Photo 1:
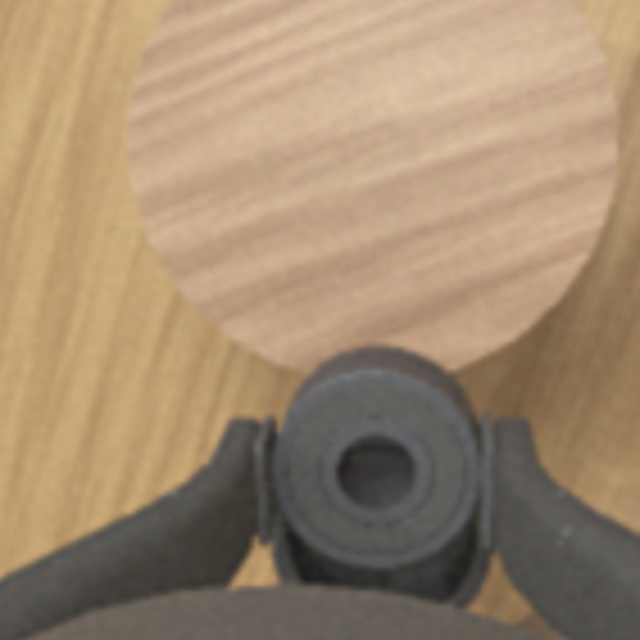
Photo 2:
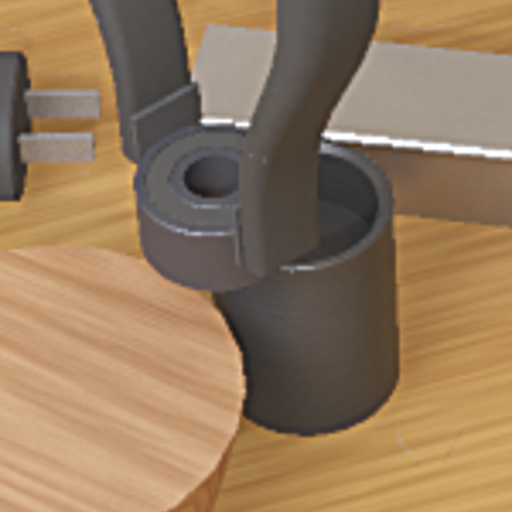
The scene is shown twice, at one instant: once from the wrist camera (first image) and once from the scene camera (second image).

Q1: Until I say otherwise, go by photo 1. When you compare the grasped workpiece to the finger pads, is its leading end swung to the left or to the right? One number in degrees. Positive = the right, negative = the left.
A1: 0
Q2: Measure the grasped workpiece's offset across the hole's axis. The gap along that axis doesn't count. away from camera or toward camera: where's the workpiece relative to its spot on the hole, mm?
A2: toward camera, 17.3 mm
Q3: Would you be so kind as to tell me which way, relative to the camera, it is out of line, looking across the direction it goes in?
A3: Toward the camera
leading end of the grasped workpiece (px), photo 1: (380, 439)
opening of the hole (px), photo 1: (381, 543)
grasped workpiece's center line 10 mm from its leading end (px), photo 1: (377, 462)
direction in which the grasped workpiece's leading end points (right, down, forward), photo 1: [0.00, -0.27, 0.96]
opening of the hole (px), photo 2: (298, 200)
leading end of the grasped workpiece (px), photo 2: (219, 233)
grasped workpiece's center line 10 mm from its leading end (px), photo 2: (215, 193)
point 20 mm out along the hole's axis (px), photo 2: (293, 119)
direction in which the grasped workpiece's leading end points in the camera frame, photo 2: [0.08, 0.72, 0.68]
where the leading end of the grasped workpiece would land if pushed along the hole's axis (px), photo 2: (220, 244)
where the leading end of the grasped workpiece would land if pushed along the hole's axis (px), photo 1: (381, 434)
